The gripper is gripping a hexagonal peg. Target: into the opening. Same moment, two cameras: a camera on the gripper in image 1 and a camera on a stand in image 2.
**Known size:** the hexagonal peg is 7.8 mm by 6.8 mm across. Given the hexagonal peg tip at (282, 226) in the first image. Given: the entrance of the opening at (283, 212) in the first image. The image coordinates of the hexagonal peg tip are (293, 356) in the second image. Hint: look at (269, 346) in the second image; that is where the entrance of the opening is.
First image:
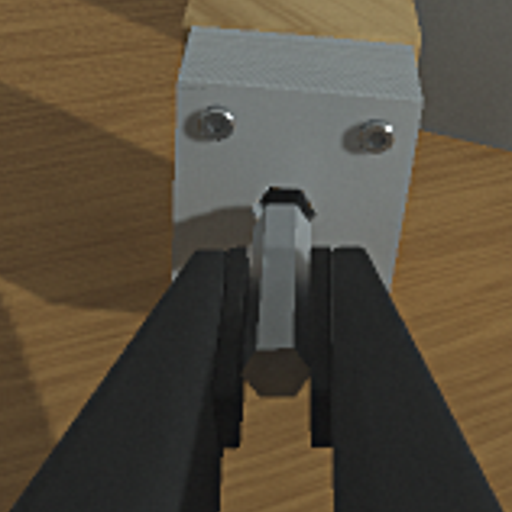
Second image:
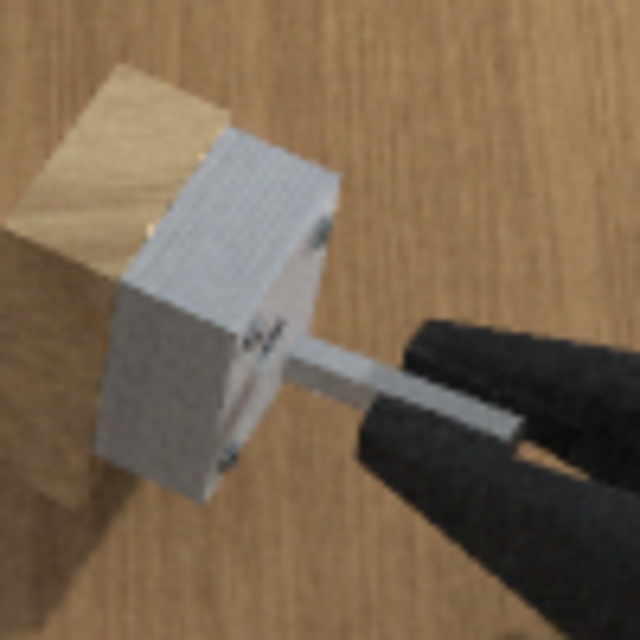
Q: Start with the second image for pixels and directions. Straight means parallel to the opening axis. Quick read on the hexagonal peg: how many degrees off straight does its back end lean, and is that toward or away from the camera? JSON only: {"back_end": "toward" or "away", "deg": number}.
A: {"back_end": "toward", "deg": 5}
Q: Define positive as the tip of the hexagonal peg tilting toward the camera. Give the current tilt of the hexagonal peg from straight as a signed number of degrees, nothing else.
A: -5
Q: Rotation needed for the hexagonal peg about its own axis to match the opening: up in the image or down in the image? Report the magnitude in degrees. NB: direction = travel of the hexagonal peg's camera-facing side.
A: 7° up
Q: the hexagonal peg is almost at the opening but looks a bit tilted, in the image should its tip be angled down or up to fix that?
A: its tip should be angled up.
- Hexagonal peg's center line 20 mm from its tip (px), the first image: (279, 308)
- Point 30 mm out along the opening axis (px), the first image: (275, 358)
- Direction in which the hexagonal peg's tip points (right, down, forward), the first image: [0.01, -0.43, 0.90]
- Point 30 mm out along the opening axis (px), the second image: (469, 439)
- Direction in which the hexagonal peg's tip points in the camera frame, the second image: [-0.86, -0.35, 0.37]
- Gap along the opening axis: 4 mm
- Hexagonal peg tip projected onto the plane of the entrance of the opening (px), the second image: (269, 345)
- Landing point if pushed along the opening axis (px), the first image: (283, 211)
